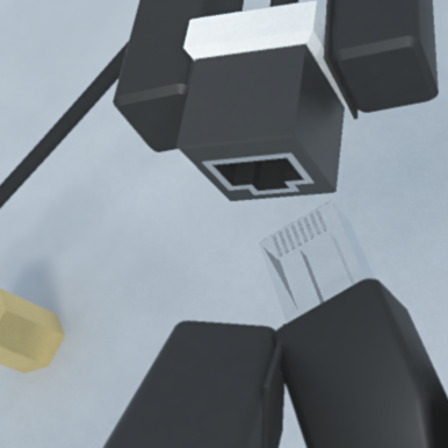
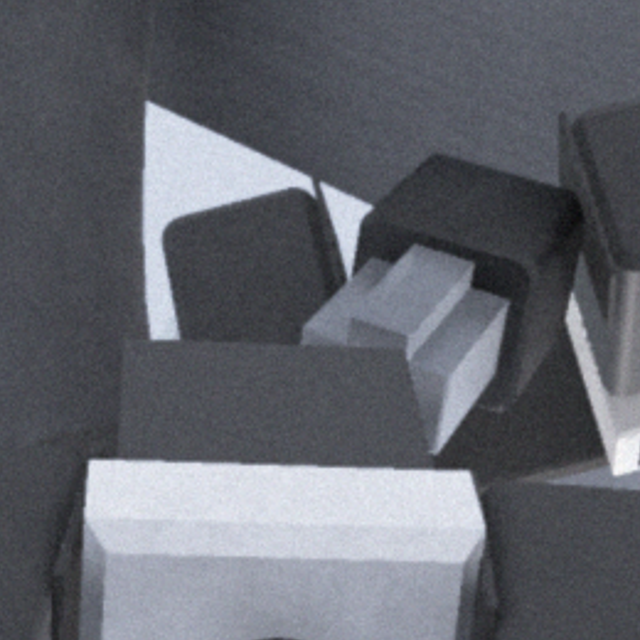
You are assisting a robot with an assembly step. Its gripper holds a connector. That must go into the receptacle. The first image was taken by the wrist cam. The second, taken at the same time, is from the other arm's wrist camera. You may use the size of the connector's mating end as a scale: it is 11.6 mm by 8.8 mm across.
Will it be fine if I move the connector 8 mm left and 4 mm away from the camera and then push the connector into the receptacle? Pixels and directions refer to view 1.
Not yet. Swing the connector's rear end 23.1 degrees left and 14.2 degrees away from the camera, pivoting on its tip. Roll it 3.7 degrees clockwise, as seen from its rear end. Then make that move, and guide it straight in.
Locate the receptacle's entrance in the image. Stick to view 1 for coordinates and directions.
(258, 172)
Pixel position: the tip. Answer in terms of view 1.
(304, 230)
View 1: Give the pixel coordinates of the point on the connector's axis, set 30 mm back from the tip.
(383, 429)
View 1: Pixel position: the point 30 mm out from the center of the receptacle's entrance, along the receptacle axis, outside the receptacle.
(226, 375)
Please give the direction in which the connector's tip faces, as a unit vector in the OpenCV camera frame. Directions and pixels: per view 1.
[-0.37, -0.69, 0.62]
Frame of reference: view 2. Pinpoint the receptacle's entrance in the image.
(255, 459)
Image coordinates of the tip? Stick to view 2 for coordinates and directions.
(368, 390)
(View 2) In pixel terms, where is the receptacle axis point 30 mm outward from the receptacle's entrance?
(240, 261)
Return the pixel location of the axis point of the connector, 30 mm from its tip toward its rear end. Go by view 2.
(488, 250)
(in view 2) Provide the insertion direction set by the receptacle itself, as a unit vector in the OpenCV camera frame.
[0.07, 0.30, -0.95]
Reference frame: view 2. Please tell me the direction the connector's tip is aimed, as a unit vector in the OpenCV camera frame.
[-0.39, 0.21, -0.90]
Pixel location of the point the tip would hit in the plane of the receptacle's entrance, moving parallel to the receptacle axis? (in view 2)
(384, 468)
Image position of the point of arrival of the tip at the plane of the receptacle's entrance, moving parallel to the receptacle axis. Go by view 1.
(312, 165)
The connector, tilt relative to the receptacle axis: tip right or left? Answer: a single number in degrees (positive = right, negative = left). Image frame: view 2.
-25.9
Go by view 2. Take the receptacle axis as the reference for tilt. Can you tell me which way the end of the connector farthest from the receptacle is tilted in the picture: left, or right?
Right
